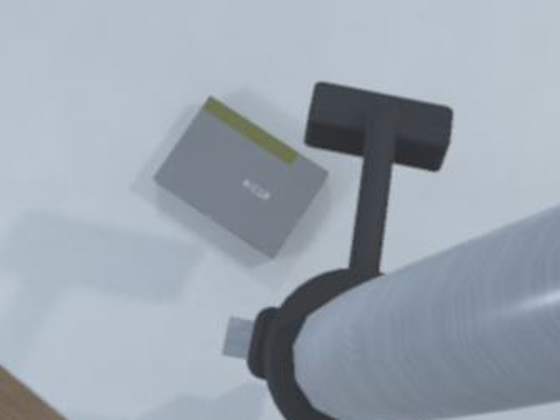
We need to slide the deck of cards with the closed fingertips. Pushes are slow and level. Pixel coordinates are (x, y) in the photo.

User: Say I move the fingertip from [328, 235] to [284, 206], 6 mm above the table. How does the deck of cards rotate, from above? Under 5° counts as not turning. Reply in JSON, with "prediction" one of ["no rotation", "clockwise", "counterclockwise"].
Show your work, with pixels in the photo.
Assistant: In the photo, it goes mostly left.
The center of mass is at [241, 177].
The push's line passes through the center of mass.
Pushing left, through the center of mass, slides it with almost no turn.
Answer: {"prediction": "no rotation"}
